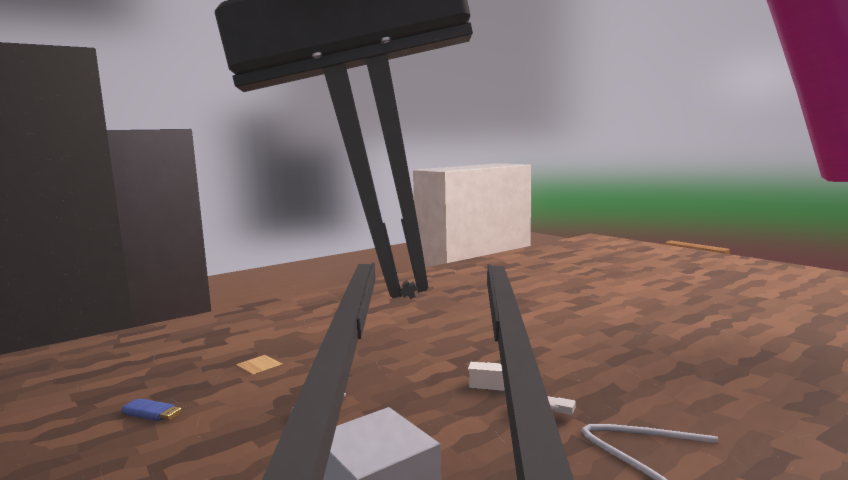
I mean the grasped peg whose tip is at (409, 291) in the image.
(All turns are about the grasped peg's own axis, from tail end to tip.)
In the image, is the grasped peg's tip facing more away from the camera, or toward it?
Toward
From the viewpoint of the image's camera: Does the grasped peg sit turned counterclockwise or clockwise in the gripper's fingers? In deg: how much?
17.7 degrees counterclockwise
